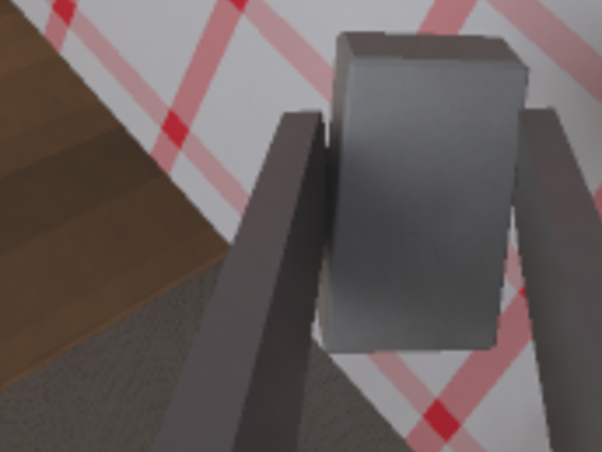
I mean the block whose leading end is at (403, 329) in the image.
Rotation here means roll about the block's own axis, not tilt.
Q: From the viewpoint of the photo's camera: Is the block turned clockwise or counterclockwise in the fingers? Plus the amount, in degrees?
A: 11° counterclockwise
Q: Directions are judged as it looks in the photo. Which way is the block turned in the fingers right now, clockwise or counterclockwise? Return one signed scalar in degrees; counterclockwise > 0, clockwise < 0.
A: 11
